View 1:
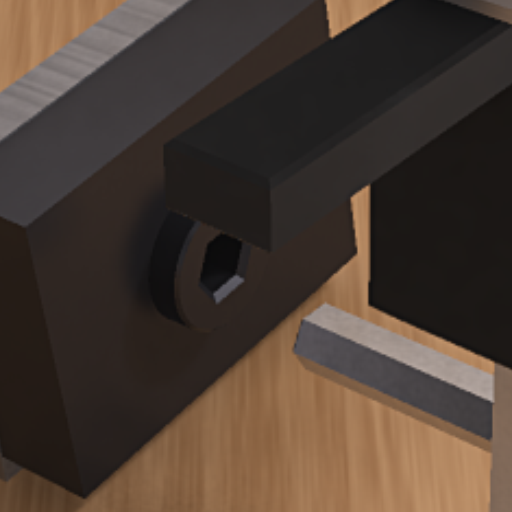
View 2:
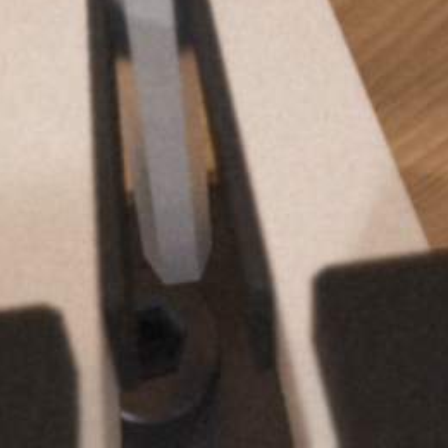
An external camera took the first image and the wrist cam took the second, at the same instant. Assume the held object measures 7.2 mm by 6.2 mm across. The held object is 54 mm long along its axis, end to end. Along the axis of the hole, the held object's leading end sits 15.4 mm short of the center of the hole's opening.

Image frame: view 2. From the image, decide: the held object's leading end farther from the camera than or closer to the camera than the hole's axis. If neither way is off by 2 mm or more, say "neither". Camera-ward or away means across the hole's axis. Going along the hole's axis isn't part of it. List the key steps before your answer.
View 2: tip at [178, 253], hole at [149, 337]
View 1: tip at [311, 334], hole at [226, 262]
Let g be the gap along the axis, d the offset away from view 2's camera, and s the offset to the right in view 2
s ≈ 4.5 mm
In view 2 it looks 6.4 mm out along the axis: 0.41 g + 0.91 d - 0.05 s = 6.4
In view 1 it looks 11.0 mm out along the axis: 0.83 g + 0.39 d - 0.41 s = 11.0
Solving: g = 15.3 mm, d = 0.4 mm
So: neither
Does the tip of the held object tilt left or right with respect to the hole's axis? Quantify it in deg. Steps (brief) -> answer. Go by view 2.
Tip at [178, 253]
30 mm back along its center line: [155, 60]
If it were straight, that would be at [153, 63]
The difference has a component of 1.8 px right
At about 11.64 px/mm, that's 1.8 / 11.64 = 0.2 mm
Its back end leans asin(0.2 / 30) = 0° that way
So: 0°
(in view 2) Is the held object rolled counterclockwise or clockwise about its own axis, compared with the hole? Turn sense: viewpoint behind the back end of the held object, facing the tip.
clockwise
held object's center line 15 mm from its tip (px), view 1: [429, 386]
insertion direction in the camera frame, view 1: [-0.77, -0.27, 0.58]
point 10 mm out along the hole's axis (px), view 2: [141, 292]
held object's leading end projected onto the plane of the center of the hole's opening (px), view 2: [187, 326]
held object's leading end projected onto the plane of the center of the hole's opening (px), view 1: [199, 286]
